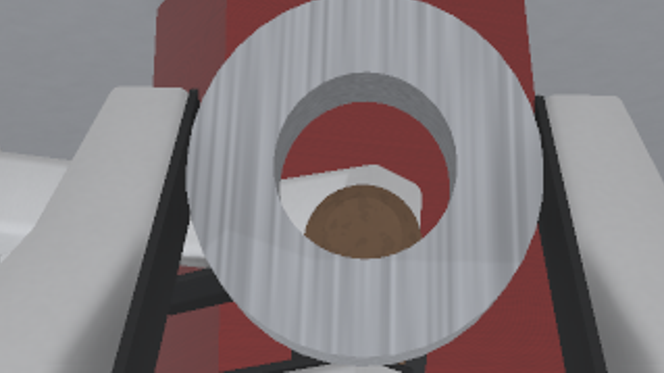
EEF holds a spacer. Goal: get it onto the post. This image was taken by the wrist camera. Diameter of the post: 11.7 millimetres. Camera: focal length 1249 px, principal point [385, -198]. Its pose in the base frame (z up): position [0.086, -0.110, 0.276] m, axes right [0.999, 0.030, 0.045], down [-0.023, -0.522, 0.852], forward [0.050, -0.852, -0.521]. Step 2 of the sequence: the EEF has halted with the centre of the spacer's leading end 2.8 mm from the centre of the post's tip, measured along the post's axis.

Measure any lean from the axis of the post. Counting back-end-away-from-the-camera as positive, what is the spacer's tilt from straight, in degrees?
-10 degrees
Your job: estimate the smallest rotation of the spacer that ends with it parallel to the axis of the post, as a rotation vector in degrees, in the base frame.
[-10, 0, -1]
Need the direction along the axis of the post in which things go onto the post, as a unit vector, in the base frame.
[0.00, -0.99, 0.11]
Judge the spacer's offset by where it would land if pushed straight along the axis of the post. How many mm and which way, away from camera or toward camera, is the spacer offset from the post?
3.9 mm away from the camera.
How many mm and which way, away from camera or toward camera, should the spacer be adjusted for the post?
3.9 mm toward the camera.
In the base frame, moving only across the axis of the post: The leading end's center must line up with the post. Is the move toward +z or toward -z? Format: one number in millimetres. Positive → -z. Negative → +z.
-3.8
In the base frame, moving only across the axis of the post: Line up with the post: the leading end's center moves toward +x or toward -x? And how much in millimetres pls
-x, 0.3 mm
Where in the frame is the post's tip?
[362, 235]
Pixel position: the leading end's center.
[365, 186]
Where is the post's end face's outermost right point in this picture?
[402, 236]
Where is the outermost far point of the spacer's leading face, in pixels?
[370, 26]
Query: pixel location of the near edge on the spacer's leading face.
[359, 366]
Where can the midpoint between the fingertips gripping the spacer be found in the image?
[366, 133]
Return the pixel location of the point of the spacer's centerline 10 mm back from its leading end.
[365, 163]
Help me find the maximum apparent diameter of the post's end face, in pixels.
79 px
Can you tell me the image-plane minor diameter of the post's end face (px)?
78 px
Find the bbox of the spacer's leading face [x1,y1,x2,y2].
[199, 27, 529, 365]
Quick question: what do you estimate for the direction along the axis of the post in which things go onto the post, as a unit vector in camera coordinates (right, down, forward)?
[-0.03, 0.61, 0.79]
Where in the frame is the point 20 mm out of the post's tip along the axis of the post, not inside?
[365, 154]
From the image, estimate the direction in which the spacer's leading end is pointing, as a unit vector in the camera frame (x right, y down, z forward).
[-0.02, 0.48, 0.88]
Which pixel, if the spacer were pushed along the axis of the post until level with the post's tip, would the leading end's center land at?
[364, 196]
